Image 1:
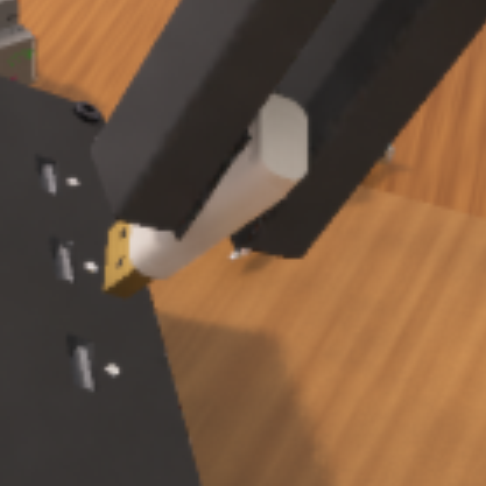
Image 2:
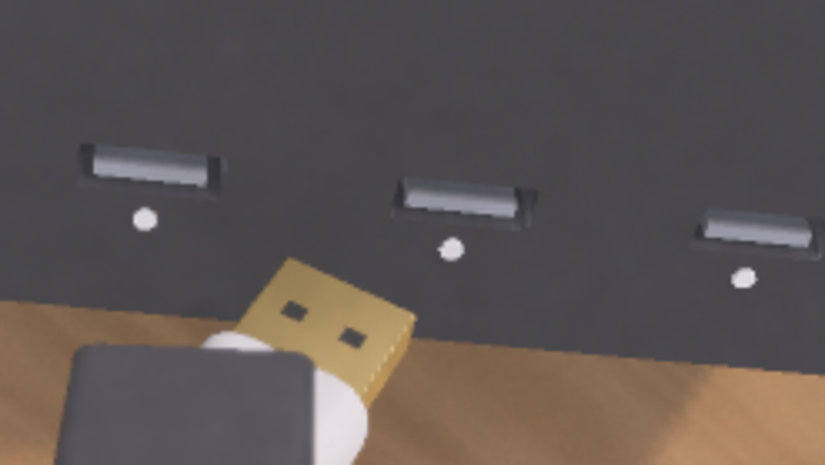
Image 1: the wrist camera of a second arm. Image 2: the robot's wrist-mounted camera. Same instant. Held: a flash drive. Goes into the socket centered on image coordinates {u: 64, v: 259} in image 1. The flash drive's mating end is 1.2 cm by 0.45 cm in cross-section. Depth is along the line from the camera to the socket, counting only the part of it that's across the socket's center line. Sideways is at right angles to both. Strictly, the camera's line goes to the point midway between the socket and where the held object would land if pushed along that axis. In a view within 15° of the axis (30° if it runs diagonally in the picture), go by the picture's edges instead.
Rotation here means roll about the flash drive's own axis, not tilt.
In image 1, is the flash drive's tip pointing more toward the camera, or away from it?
Away
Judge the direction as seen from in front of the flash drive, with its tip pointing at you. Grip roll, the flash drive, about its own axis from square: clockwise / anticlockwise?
Anticlockwise
